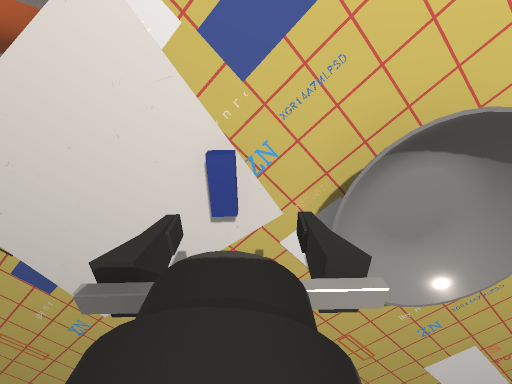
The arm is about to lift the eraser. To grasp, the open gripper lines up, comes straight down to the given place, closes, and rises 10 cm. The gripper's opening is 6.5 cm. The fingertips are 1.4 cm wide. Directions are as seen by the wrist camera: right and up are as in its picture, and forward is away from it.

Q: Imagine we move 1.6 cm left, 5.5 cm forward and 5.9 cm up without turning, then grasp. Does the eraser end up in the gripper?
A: No
